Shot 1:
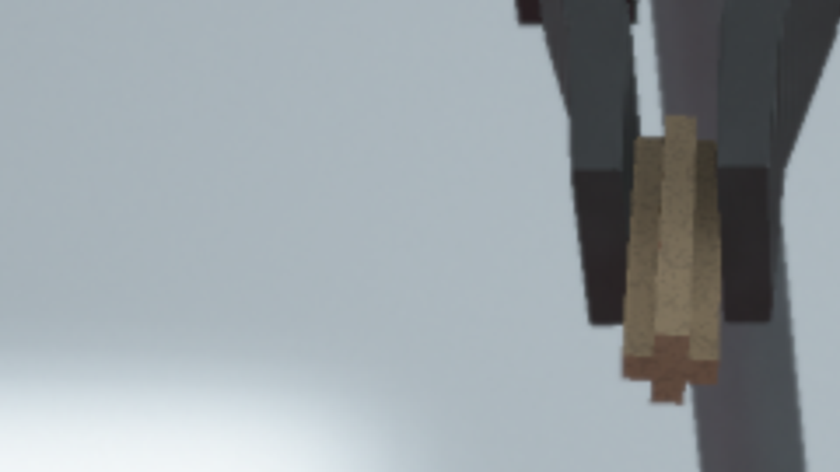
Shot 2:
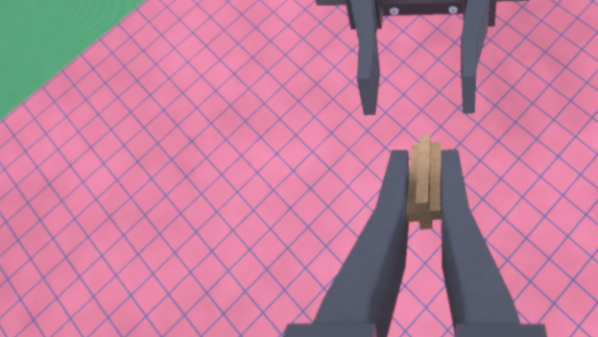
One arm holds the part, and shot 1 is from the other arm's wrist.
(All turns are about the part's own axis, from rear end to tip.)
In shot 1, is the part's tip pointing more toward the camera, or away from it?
Toward

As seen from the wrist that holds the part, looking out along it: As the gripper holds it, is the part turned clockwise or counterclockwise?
Counterclockwise
